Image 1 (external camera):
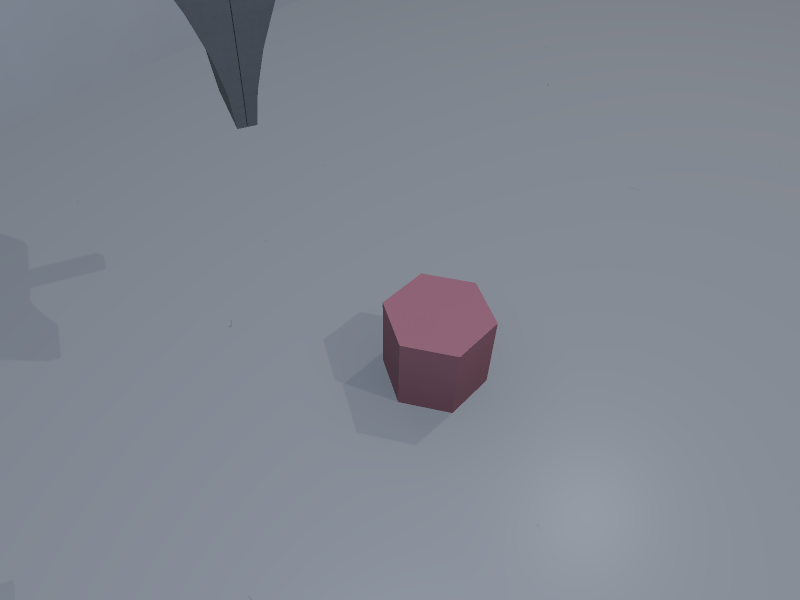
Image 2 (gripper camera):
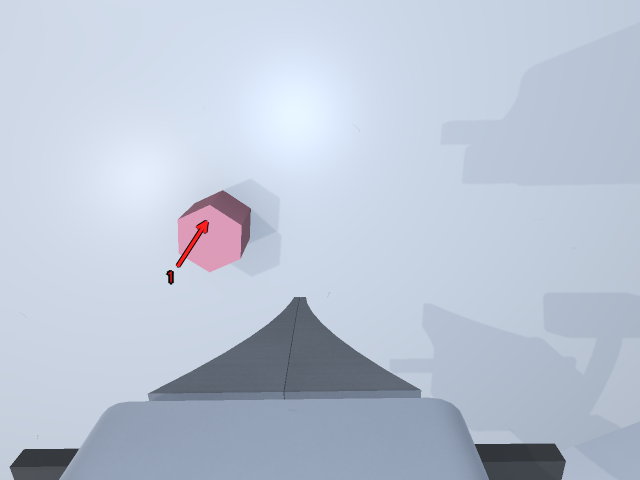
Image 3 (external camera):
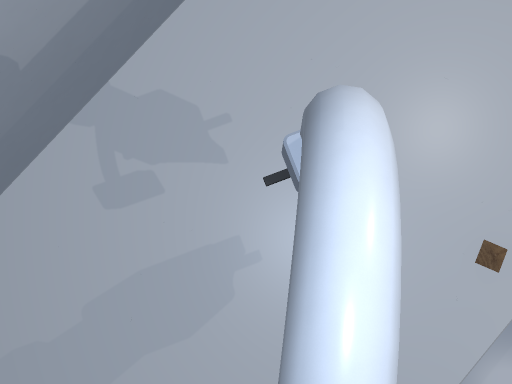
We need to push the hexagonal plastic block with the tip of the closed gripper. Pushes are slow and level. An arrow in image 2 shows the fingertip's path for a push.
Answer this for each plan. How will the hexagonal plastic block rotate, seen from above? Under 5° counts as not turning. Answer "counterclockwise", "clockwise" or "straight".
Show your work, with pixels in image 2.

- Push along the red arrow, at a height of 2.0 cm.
Center of mass: [216, 229]
Path: [178, 265] to [205, 222]
Looking along the push, its line passes 0.8 cm left of the center of mass.
Pushing on the left turns it clockwise.
Answer: clockwise
